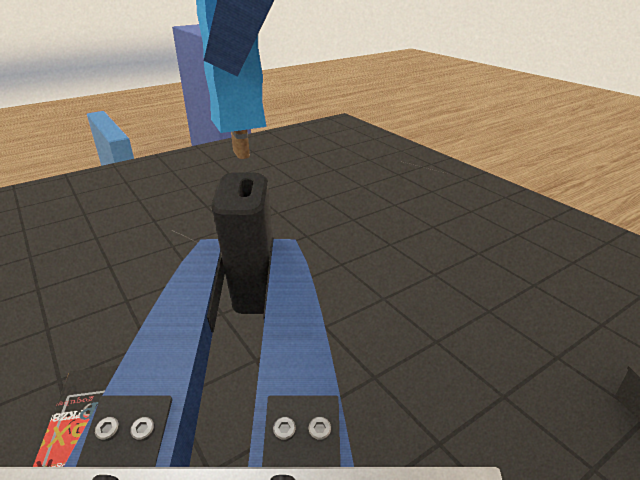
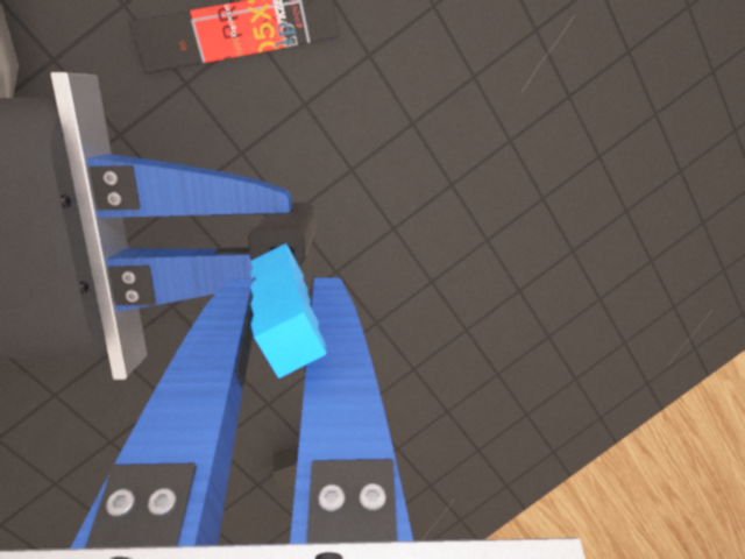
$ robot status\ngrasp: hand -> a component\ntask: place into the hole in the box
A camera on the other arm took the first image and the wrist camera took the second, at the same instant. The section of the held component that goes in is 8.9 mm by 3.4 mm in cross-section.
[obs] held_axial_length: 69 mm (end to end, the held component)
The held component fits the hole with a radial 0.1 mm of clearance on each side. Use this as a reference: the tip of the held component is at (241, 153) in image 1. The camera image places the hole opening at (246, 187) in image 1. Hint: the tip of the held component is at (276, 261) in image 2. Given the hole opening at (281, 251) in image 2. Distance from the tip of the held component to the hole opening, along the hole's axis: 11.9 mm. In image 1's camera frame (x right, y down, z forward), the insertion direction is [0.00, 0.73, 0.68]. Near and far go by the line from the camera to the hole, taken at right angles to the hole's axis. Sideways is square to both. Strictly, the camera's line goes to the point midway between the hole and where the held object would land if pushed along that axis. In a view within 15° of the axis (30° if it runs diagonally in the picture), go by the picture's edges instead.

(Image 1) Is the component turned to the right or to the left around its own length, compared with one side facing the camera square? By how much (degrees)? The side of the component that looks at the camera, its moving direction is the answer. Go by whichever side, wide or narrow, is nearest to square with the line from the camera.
Right, 12°

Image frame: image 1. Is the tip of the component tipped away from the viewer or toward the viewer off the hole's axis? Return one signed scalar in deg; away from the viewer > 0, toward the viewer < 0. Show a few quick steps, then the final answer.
Tip at (241, 153)
20 mm back along its center line: (233, 81)
If it were straight, that would be at (232, 86)
The difference has a component of 6.6 px away from the viewer
At about 1.65 px/mm, that's 6.6 / 1.65 = 4.0 mm
Its back end leans asin(4.0 / 20) = 12° that way, so its tip points toward the viewer
=> -12

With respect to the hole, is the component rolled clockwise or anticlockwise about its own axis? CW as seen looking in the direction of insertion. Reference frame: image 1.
Anticlockwise

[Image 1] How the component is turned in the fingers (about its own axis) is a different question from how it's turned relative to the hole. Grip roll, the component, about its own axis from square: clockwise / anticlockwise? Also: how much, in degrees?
Anticlockwise, 23°

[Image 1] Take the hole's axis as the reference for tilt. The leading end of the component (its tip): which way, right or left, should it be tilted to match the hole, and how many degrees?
Right, 2°
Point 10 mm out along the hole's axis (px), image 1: (242, 159)
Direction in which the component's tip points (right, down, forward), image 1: [0.01, 0.85, 0.52]
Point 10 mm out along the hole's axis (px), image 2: (277, 259)
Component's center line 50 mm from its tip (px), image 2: (285, 314)
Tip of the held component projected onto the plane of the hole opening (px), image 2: (281, 251)
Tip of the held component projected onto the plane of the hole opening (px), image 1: (246, 187)

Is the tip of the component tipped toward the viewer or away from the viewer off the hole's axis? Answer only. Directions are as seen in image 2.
Away

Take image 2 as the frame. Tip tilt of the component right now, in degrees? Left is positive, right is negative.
+10°

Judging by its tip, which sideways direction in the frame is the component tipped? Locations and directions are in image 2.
Left
